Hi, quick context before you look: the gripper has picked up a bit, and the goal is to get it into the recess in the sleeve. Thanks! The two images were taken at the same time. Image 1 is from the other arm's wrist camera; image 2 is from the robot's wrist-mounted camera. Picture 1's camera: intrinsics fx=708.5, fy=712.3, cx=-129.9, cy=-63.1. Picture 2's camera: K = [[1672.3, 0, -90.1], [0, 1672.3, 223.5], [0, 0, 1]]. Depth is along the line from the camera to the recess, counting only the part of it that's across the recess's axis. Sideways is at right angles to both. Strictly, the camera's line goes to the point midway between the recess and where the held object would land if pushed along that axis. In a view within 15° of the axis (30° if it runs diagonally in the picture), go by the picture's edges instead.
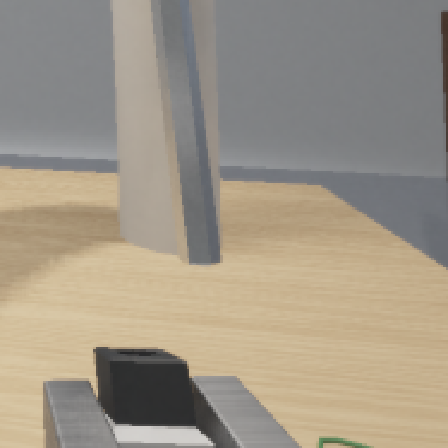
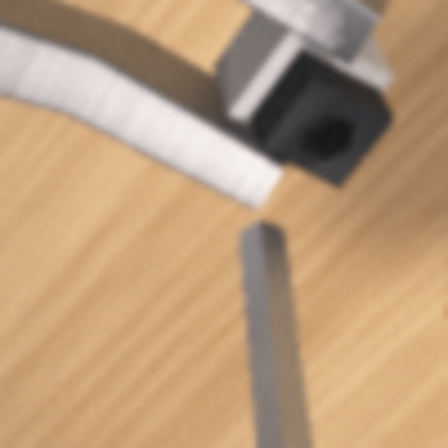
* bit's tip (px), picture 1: [200, 262]
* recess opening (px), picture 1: [137, 352]
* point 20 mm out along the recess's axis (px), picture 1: [120, 209]
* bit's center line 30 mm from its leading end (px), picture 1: [176, 58]
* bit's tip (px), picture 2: [262, 240]
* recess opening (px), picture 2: [327, 137]
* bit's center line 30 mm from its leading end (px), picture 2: [279, 393]
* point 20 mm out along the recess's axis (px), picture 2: [365, 233]
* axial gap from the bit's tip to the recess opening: 12.5 mm
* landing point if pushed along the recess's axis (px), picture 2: [244, 180]
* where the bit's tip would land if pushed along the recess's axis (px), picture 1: [215, 359]
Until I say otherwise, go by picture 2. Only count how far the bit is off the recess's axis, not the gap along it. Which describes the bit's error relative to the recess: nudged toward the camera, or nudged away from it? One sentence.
It's nudged away from the camera.
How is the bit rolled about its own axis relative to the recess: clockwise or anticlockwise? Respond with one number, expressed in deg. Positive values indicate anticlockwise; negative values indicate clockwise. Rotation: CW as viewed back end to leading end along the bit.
12
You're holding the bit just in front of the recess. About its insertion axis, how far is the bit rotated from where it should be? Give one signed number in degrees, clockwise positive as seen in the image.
-12°
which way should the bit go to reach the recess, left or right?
right
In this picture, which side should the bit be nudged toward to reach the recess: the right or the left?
It should be nudged toward the right.
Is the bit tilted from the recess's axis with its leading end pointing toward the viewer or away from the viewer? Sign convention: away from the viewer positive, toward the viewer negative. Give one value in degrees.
7
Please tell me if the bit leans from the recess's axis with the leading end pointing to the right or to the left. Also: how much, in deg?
right, 5°
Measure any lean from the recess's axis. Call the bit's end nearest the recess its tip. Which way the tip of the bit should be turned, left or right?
It should be turned to the left.
